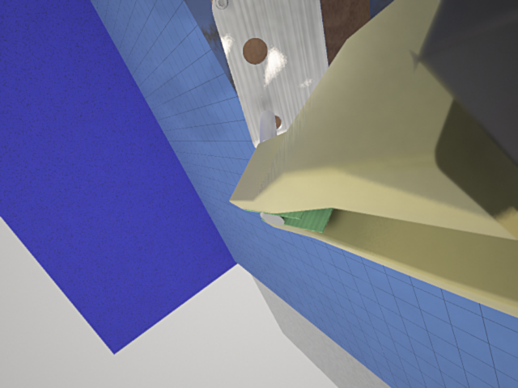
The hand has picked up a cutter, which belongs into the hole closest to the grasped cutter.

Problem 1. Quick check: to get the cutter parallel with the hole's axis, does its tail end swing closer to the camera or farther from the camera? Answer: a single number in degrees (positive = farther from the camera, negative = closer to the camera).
+4
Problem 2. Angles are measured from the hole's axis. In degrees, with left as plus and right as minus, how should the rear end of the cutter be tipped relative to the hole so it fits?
-3°
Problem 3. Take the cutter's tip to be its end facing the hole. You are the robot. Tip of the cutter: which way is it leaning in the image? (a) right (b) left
a
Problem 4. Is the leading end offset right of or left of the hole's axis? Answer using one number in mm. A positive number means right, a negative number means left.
-3
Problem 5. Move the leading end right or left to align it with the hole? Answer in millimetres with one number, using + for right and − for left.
+3
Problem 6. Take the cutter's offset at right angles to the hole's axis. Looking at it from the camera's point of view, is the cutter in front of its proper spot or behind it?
front
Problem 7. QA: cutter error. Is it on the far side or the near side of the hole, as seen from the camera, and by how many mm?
Near side, 8 mm
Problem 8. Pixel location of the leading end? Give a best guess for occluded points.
(267, 117)
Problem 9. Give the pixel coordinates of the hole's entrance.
(273, 123)
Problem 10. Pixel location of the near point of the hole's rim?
(272, 116)
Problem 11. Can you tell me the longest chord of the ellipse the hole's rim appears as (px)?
16 px
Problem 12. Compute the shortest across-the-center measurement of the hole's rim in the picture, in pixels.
14 px
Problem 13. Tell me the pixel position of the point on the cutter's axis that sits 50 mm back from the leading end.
(269, 160)
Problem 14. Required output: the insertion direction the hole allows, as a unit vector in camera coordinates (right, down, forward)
[-0.05, -0.57, 0.82]
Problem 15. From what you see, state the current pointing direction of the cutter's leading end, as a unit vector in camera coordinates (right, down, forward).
[0.01, -0.53, 0.85]
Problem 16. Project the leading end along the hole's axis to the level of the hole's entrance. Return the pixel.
(266, 111)
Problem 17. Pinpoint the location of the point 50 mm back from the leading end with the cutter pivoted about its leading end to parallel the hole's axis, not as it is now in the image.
(276, 165)
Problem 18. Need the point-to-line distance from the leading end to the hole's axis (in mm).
9 mm
